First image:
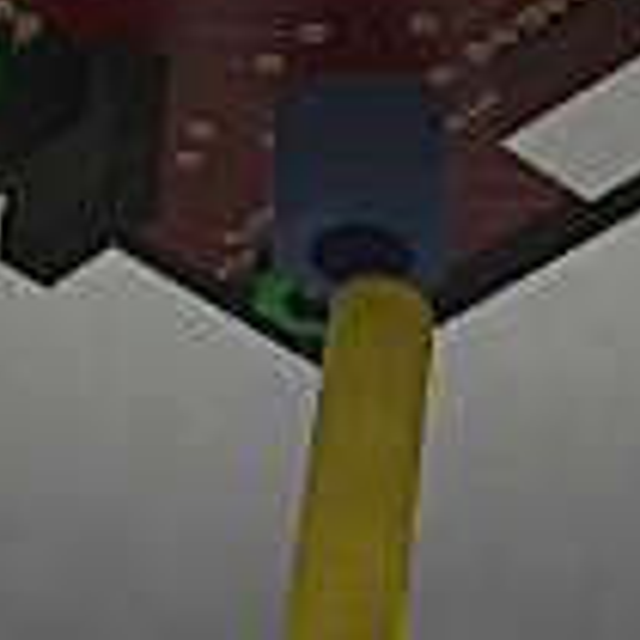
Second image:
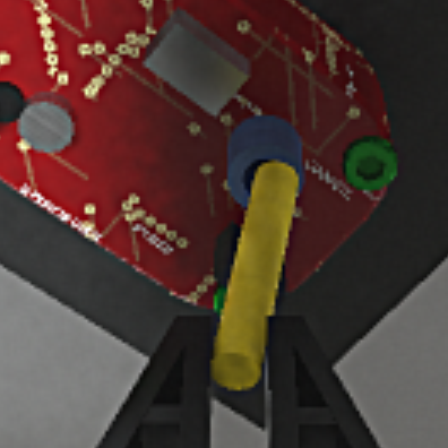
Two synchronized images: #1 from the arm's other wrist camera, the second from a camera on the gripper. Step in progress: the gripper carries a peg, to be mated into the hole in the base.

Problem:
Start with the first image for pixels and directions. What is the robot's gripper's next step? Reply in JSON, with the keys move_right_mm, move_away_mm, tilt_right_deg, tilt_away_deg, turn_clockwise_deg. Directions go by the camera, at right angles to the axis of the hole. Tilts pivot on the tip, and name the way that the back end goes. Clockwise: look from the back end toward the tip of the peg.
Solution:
{"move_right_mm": -1.0, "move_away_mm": -1.3, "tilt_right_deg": 7, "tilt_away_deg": 9, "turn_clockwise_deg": 0}

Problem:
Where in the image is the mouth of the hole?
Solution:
[361, 256]

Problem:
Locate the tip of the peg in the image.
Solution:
[382, 315]

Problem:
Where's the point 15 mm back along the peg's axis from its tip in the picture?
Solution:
[345, 601]

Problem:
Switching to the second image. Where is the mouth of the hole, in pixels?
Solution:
[265, 179]

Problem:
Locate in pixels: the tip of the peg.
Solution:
[276, 179]

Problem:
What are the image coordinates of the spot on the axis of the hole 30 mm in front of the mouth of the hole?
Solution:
[269, 330]

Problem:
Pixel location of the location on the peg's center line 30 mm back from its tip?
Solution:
[235, 365]

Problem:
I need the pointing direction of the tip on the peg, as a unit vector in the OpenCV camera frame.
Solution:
[0.16, -0.72, 0.68]

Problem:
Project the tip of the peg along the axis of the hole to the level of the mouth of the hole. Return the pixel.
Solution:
[276, 170]

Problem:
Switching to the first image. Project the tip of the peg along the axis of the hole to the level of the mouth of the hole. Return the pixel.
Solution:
[382, 274]
